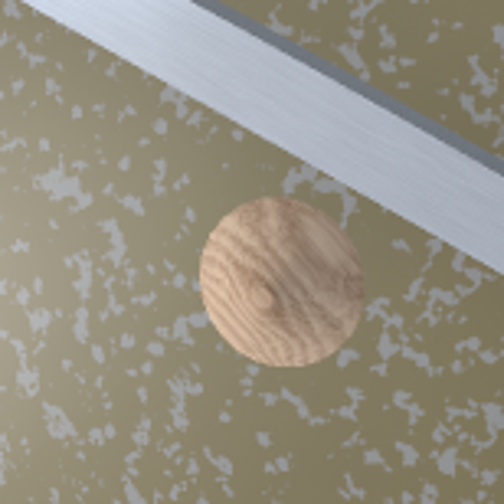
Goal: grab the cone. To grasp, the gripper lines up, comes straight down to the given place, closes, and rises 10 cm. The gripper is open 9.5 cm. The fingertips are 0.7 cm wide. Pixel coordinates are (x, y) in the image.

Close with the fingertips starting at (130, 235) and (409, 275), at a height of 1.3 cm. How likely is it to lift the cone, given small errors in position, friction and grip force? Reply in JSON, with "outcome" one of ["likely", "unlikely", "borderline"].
{"outcome": "unlikely"}
